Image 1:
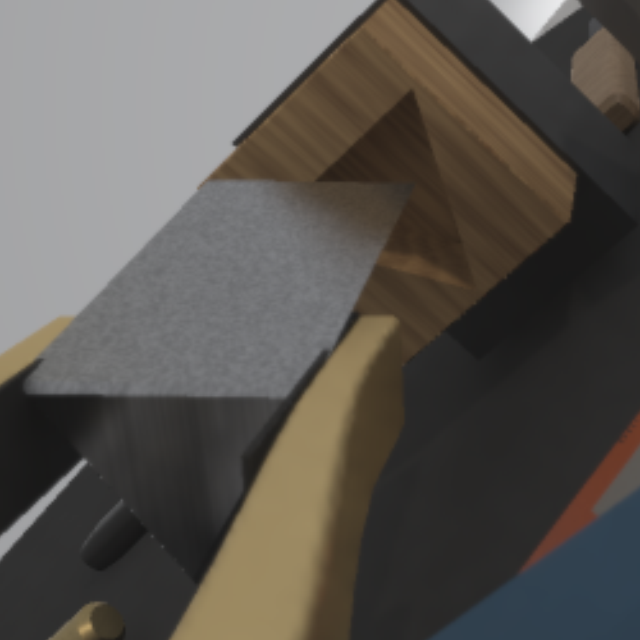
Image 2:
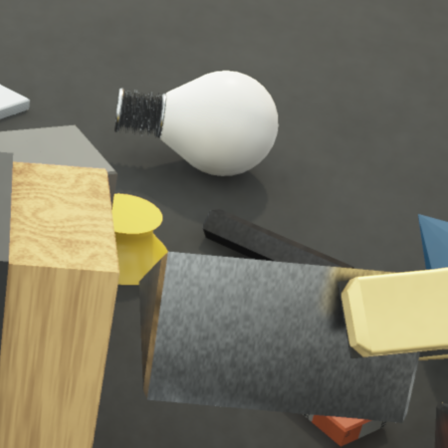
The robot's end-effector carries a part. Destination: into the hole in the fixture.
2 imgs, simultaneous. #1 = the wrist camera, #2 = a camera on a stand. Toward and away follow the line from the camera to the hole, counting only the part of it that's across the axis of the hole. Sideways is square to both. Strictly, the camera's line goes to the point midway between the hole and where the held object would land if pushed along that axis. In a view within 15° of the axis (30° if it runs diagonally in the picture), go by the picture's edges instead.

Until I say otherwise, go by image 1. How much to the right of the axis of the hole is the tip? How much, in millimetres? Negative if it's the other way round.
-7

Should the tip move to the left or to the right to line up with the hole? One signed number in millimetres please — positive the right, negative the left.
7

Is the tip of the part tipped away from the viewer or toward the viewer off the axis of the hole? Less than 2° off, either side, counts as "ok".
ok

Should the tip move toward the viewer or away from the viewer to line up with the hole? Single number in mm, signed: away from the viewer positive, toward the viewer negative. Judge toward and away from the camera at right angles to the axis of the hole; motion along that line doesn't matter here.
-5

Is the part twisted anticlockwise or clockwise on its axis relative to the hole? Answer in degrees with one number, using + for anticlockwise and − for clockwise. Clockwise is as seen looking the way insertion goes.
-44

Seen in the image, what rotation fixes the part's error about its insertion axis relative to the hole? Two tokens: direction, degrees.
anticlockwise 44
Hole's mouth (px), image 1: x=383, y=206
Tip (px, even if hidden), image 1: x=319, y=232
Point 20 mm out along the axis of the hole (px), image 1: x=353, y=259
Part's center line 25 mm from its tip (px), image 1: x=268, y=311
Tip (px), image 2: x=147, y=309
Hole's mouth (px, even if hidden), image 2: x=99, y=308
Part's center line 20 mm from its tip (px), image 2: x=237, y=317
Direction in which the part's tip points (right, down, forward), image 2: [-1.00, -0.09, -0.01]
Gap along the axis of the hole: 10 mm
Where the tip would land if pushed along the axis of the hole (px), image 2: x=103, y=306
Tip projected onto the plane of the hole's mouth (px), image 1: x=335, y=208
